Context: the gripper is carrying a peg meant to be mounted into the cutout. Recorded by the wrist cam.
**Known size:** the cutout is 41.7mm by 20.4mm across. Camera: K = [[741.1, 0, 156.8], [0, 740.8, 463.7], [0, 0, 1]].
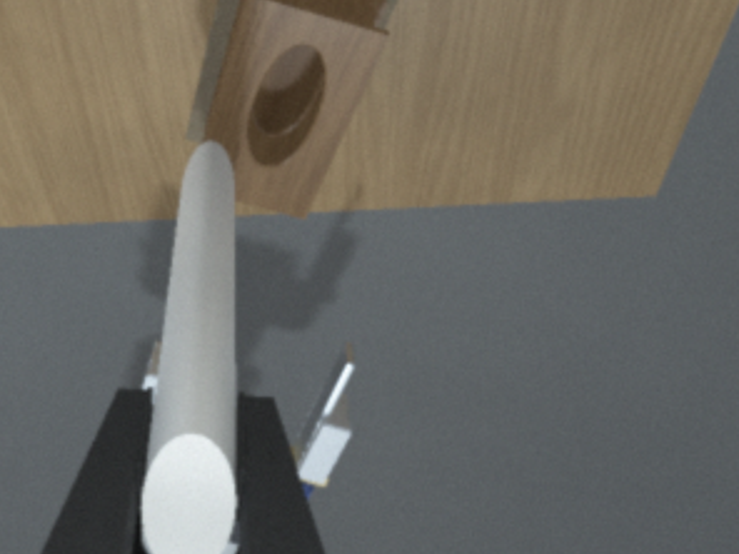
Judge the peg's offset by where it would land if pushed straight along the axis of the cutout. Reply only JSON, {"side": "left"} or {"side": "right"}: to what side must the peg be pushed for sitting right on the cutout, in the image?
{"side": "right"}

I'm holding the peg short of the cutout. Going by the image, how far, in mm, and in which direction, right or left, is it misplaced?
20.4 mm, left

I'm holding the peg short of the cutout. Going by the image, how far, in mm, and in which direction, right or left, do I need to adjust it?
20.4 mm, right

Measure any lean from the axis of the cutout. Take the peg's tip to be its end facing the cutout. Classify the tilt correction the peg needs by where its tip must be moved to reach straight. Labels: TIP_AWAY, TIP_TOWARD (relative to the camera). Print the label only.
TIP_TOWARD

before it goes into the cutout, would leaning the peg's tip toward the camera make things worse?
no

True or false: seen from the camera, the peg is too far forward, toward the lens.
False

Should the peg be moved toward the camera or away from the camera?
toward the camera

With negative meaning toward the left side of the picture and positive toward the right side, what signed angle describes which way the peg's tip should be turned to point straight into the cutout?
+3.9°

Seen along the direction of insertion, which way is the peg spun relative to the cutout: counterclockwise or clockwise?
It's spun counterclockwise.

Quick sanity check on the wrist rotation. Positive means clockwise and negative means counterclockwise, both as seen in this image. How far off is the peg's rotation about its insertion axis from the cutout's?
-11.9°

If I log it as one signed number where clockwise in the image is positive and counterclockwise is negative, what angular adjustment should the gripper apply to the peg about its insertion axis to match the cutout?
11.9°
